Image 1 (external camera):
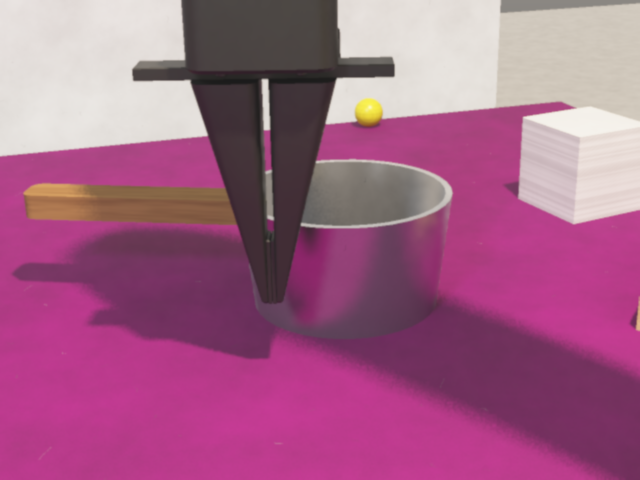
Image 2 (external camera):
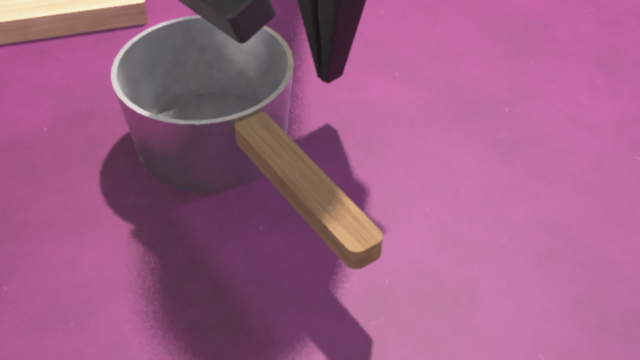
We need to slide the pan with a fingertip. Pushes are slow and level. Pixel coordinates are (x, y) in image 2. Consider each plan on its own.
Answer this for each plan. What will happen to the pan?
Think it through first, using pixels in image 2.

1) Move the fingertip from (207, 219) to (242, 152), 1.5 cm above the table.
Center of mass: (215, 117)
Looking along the push, its line passes 2.5 cm right of the center of mass.
Pushing on the right turns it counterclockwise.
Answer: It slides, and turns counterclockwise by about 20° (seen from above).

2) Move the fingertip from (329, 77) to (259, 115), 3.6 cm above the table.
Center of mass: (215, 117)
Looking along the push, its line passes 2.7 cm left of the center of mass.
Pushing on the left turns it clockwise.
Answer: It slides, and turns clockwise by about 15° (seen from above).

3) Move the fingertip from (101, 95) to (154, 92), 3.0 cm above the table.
Center of mass: (215, 117)
Looking along the push, its line passes 2.7 cm left of the center of mass.
Pushing on the left turns it clockwise.
Answer: It slides, and turns clockwise by about 10° (seen from above).
